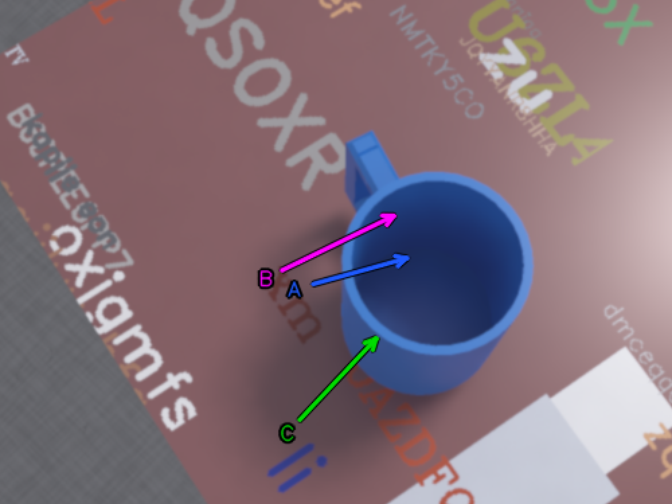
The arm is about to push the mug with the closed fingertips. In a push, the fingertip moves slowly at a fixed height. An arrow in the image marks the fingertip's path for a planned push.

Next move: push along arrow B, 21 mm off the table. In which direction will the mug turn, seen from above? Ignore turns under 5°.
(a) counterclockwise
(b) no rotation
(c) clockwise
c
